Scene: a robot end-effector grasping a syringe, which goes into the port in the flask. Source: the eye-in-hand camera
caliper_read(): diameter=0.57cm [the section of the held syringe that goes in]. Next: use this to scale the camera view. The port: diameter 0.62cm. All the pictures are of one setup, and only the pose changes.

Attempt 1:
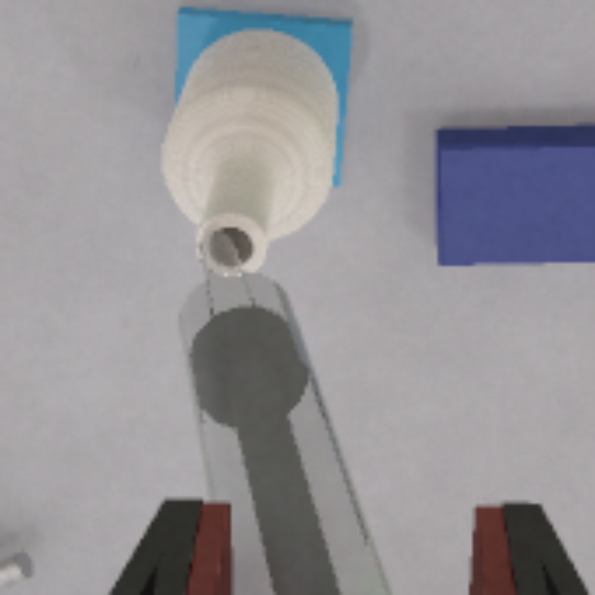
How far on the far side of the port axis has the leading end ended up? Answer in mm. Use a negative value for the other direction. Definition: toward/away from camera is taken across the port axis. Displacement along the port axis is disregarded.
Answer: -0.9
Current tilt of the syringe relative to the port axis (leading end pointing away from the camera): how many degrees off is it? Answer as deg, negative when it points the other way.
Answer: 4
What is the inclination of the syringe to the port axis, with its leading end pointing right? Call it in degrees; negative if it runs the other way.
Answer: -12

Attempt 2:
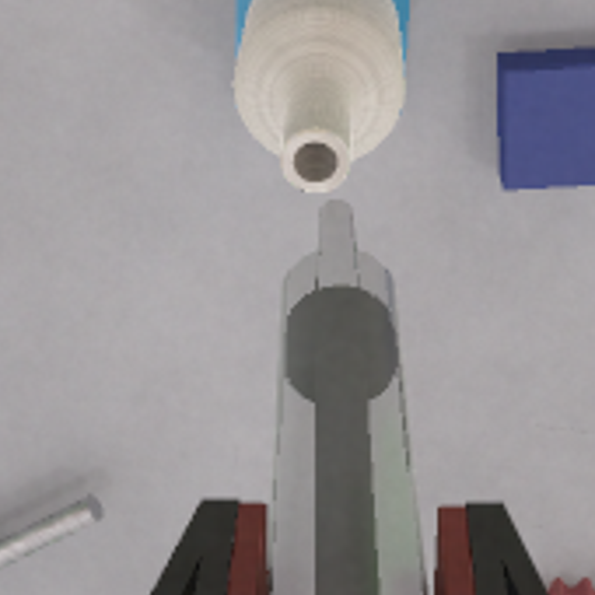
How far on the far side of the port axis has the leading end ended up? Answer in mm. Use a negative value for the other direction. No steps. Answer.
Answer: 4.7
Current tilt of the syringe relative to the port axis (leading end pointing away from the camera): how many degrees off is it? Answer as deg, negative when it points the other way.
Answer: -2
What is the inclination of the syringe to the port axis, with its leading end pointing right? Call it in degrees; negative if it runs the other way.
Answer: -1

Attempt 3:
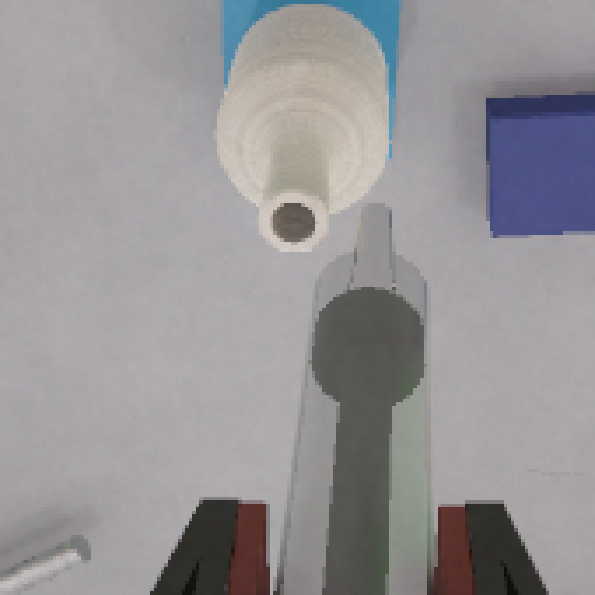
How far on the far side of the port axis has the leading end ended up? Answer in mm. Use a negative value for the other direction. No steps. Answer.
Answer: -1.7
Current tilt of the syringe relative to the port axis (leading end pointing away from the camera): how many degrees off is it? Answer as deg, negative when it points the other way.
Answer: -1
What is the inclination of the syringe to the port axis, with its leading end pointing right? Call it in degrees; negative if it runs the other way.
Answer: 2
